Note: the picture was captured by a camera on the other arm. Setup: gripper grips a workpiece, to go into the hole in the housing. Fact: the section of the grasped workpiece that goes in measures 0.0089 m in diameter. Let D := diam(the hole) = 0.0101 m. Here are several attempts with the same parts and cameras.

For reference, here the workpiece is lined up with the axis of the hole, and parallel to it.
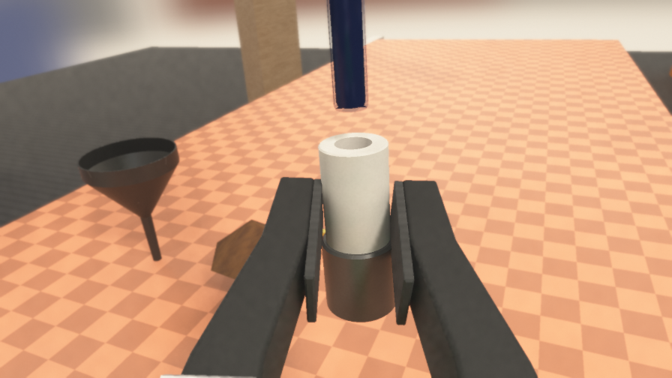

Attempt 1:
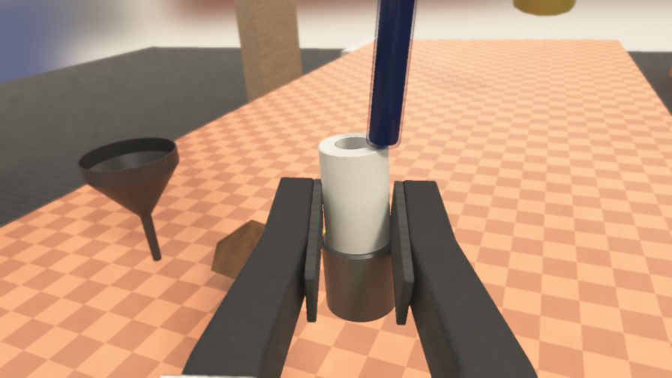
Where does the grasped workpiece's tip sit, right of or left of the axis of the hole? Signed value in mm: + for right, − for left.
8

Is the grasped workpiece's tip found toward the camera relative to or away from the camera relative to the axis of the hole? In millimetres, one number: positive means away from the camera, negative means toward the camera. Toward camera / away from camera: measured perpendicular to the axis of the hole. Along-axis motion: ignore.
-4
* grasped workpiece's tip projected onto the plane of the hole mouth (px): x=382, y=146
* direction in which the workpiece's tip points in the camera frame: [-0.06, 0.91, 0.41]
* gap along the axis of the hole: 1 mm

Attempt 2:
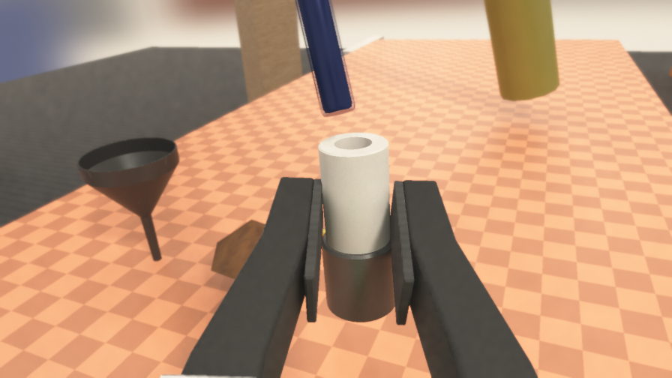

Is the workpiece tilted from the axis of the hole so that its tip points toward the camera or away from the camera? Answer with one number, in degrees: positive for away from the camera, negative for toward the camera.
-22

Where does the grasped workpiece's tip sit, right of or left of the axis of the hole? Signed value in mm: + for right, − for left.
-3

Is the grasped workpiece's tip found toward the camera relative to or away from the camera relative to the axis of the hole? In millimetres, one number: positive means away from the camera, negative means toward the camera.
-2
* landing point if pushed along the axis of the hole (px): x=341, y=146
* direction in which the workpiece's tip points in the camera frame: [0.23, 0.97, 0.03]
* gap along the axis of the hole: 9 mm

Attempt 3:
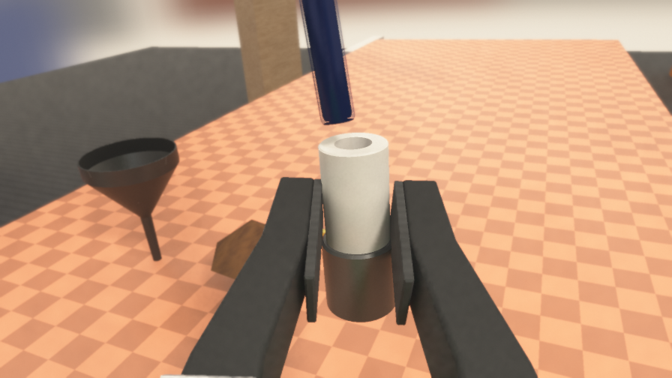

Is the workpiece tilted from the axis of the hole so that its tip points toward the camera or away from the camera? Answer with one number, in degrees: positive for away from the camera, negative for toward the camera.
-8

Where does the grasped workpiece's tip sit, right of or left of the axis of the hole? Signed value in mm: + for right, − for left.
-3

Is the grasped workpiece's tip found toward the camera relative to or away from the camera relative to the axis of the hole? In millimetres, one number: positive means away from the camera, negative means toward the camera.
-2
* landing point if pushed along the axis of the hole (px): x=340, y=146
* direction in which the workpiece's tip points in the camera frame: [0.17, 0.95, 0.27]
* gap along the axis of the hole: 7 mm

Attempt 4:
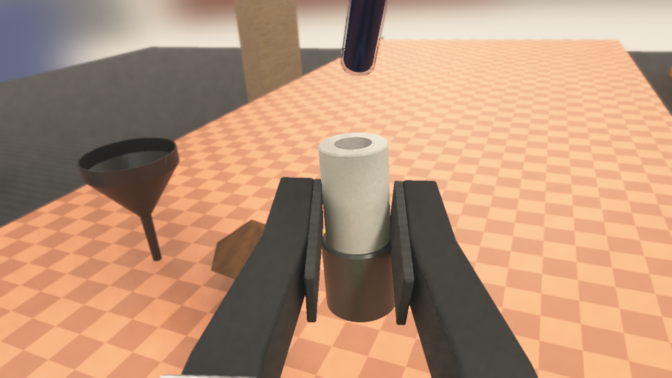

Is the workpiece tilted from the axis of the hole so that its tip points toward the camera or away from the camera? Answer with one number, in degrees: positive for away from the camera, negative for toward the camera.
29

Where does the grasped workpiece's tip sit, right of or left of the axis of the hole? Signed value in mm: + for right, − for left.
2

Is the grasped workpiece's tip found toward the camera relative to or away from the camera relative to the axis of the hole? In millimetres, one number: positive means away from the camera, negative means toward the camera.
4
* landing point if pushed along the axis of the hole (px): x=360, y=137
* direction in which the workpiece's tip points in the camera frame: [-0.10, 0.60, 0.80]
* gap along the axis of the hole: 19 mm

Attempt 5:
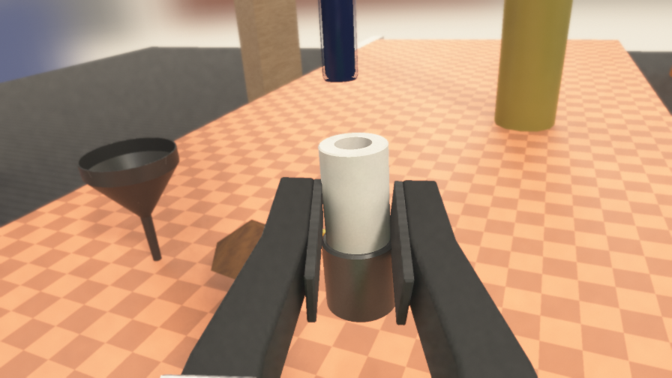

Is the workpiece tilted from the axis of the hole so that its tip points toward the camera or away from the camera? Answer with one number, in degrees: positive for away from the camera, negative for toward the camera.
-1

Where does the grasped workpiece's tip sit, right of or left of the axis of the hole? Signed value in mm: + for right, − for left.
-2

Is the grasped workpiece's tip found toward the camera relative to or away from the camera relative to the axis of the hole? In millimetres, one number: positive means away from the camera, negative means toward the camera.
0
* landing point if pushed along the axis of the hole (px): x=344, y=143
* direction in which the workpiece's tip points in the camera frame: [0.05, 0.92, 0.39]
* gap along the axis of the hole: 17 mm

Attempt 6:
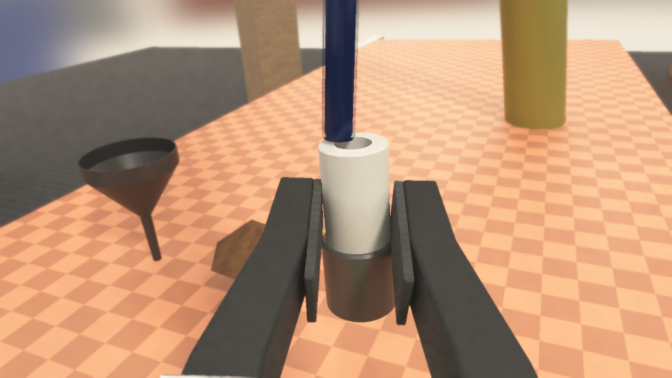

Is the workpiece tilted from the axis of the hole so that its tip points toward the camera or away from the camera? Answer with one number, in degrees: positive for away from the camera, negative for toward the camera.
-5

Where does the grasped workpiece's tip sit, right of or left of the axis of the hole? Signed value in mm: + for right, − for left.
-4

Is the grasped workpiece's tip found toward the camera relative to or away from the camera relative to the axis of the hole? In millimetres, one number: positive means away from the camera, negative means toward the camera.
3
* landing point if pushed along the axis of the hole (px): x=338, y=140
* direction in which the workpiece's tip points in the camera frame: [-0.02, 0.94, 0.34]
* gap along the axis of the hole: 1 mm
